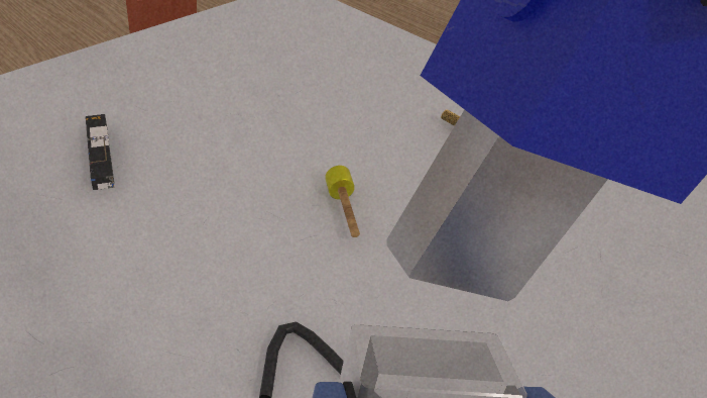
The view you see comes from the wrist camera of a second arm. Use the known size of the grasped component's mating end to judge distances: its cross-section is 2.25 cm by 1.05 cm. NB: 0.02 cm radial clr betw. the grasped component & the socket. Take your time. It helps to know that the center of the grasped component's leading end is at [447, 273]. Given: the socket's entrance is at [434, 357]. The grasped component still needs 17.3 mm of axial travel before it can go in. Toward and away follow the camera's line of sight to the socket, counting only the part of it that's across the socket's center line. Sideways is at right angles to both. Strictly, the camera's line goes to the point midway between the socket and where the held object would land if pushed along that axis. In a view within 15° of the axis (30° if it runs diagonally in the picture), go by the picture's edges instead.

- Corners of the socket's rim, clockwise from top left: [370, 335], [486, 342], [504, 382], [379, 373]
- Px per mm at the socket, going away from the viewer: 3.3
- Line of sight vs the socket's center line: 51°
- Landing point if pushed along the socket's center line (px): [423, 345]
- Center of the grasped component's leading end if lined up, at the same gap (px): [459, 285]
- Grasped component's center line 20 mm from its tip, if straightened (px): [480, 170]
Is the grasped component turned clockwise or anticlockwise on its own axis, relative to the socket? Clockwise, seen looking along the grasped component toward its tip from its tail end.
Anticlockwise
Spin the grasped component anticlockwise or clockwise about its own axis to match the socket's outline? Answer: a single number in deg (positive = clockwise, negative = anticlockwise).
12
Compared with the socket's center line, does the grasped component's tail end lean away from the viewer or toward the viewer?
Away
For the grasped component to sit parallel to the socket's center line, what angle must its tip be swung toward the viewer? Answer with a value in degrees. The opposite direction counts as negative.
-11
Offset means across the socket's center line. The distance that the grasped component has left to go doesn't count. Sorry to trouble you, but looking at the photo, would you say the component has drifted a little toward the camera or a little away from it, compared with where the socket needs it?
away
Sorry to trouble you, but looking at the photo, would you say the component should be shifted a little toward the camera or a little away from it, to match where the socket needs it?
toward
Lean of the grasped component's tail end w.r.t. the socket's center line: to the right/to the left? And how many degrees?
15° right
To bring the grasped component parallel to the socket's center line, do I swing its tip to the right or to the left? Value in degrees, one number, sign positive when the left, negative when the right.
-15
